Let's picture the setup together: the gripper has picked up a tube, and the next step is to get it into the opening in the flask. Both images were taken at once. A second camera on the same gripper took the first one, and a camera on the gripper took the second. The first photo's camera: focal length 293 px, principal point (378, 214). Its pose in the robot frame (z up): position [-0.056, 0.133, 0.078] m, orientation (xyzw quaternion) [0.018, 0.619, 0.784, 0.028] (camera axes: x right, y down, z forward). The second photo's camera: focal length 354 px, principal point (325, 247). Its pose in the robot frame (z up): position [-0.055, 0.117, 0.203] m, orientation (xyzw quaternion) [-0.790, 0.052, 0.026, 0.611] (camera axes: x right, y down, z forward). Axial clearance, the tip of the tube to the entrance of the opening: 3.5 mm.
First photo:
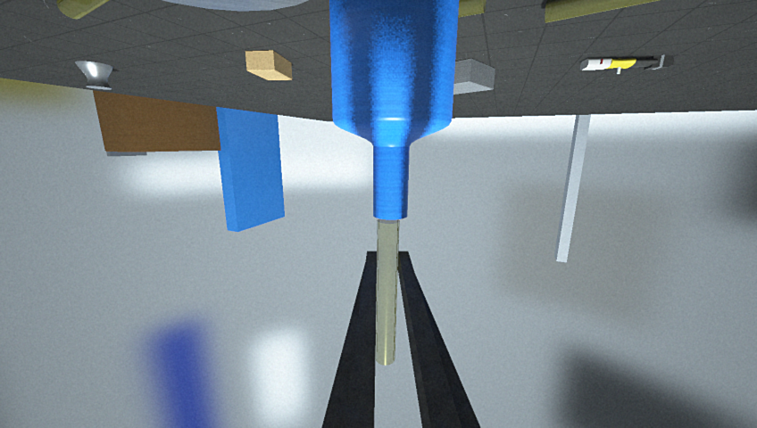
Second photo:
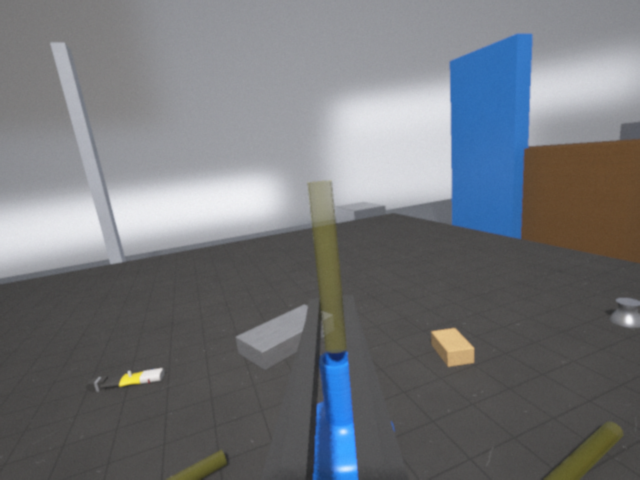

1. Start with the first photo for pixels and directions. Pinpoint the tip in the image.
(388, 220)

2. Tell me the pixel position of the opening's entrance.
(390, 215)

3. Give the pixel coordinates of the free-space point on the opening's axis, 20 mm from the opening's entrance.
(389, 256)

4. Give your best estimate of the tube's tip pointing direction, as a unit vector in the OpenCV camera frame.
[0.01, -0.97, -0.25]

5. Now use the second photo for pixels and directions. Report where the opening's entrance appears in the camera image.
(335, 358)

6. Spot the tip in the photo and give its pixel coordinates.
(336, 347)

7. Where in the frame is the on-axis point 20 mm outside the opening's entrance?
(331, 319)

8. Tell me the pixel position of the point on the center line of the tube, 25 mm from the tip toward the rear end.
(331, 297)

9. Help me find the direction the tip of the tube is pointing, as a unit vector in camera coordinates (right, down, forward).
[0.10, 0.97, 0.23]

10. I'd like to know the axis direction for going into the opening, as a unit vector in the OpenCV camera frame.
[0.11, 0.96, 0.25]

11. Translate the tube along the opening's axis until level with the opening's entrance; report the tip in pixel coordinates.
(336, 353)

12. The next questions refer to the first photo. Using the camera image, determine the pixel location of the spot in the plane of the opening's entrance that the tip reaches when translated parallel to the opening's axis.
(388, 213)

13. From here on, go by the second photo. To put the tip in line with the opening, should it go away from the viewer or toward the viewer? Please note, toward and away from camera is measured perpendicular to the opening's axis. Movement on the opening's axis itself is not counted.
Toward

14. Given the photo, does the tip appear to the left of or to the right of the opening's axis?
Right

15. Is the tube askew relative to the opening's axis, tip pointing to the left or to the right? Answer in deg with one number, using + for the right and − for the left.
-1
